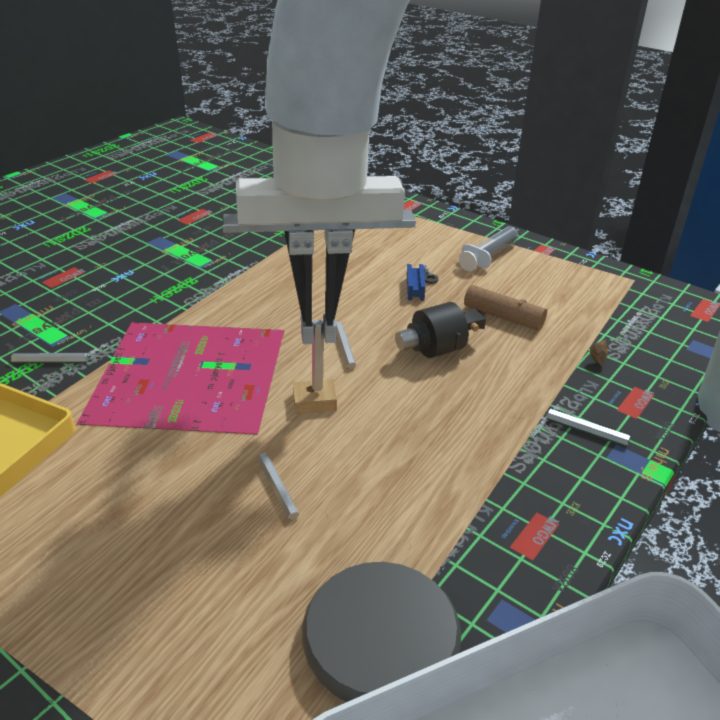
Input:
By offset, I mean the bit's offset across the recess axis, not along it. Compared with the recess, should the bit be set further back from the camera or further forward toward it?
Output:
Further back
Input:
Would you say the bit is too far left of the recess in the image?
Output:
No
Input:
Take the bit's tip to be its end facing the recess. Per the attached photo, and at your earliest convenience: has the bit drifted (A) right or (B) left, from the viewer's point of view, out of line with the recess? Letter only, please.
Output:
A
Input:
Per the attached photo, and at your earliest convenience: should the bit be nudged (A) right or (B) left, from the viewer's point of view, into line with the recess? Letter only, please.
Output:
B
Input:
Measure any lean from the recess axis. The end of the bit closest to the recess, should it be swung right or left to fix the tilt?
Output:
It should be swung right.
